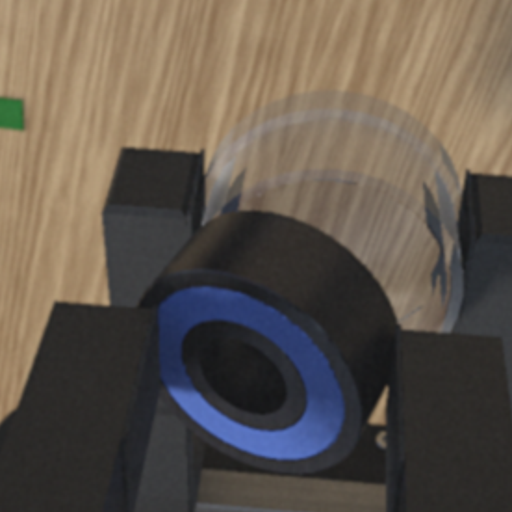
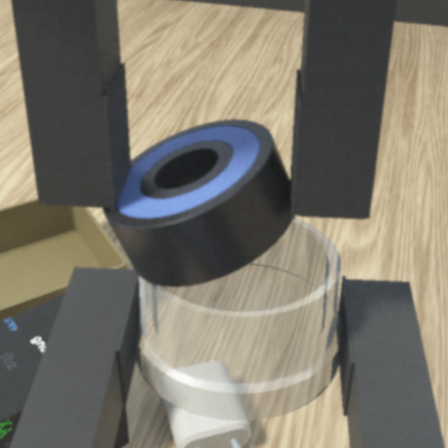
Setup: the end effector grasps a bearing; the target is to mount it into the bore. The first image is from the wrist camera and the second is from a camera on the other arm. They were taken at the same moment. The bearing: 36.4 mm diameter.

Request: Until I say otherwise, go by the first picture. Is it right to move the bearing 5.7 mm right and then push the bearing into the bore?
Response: Not yet. Swing the bearing's back end 21.2 deg right and 6.8 deg towards the camera, pivoting on its leading end. Then make that move, and guide it straight in.
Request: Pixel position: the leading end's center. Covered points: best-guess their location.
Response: [286, 311]
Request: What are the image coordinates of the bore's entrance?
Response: [326, 286]
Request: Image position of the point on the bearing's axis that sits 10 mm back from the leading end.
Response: [256, 355]
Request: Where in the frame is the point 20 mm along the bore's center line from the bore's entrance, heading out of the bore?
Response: [321, 372]
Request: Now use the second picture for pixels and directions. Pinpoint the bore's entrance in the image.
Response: [240, 255]
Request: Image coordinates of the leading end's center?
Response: [213, 225]
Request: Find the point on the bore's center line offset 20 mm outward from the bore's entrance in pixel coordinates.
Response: [242, 168]
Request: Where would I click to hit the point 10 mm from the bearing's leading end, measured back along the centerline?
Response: [194, 186]
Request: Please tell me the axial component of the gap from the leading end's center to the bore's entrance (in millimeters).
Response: 7.0 mm
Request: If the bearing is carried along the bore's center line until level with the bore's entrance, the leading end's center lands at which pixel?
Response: [212, 254]
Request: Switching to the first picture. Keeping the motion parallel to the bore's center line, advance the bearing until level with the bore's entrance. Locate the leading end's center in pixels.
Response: [289, 283]
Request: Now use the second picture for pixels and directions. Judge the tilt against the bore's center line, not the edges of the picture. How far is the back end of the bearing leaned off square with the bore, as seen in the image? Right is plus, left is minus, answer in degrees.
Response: -21.7°
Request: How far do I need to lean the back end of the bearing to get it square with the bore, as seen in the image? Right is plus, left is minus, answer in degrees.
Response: 21.7°
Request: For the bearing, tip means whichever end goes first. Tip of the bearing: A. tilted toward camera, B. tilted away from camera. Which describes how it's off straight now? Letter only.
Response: B
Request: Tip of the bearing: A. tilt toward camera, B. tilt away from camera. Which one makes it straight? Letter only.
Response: A
